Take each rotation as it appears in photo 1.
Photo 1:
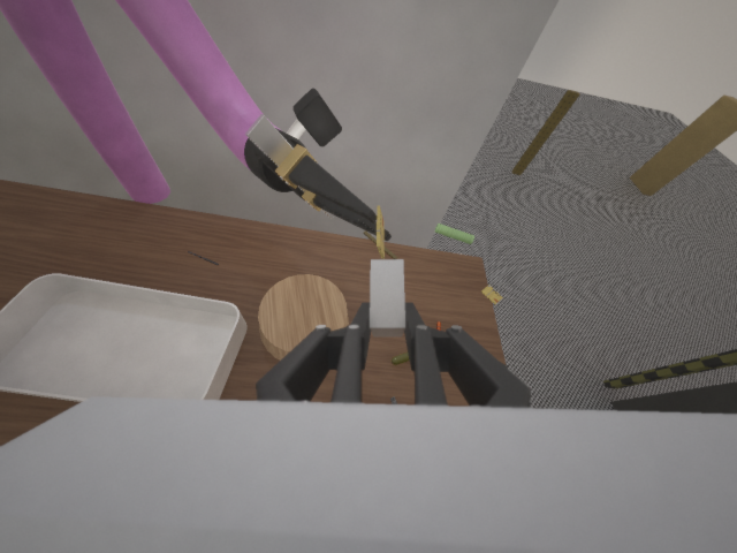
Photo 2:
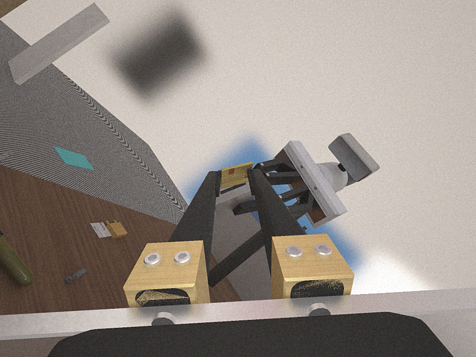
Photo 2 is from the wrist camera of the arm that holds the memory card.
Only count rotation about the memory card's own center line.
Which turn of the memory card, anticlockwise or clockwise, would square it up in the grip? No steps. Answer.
anticlockwise
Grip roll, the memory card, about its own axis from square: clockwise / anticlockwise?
clockwise
